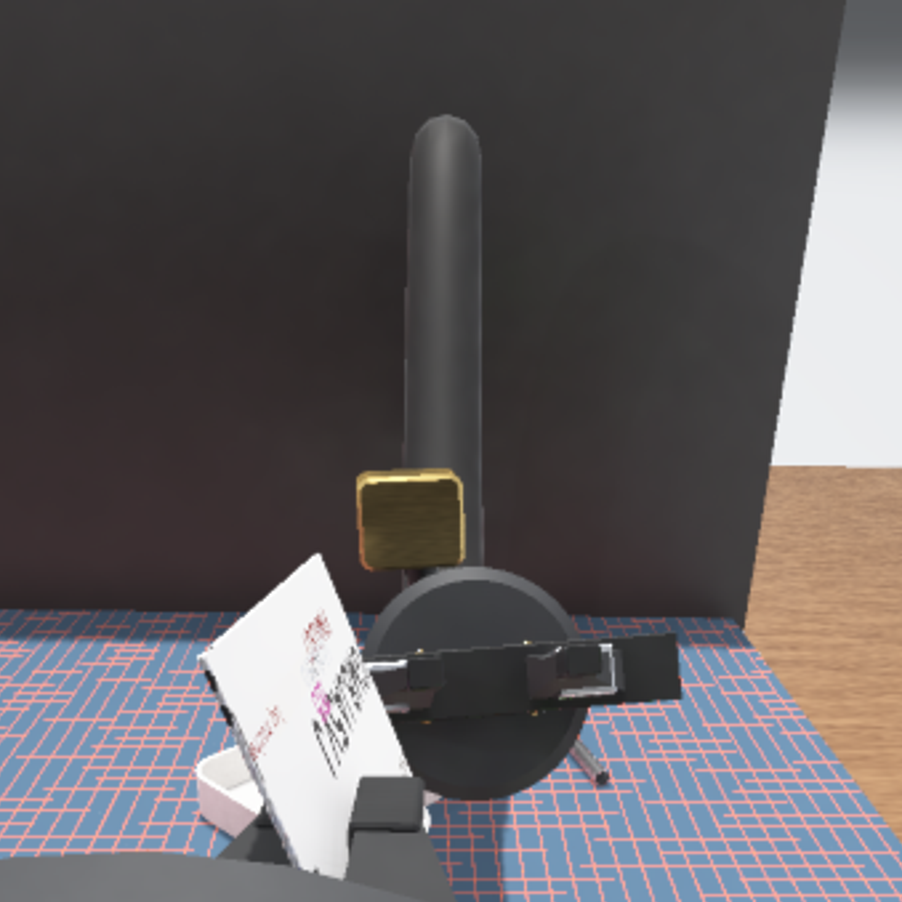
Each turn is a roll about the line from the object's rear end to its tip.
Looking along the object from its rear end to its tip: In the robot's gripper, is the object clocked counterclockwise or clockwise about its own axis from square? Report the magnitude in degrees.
counterclockwise, 23°
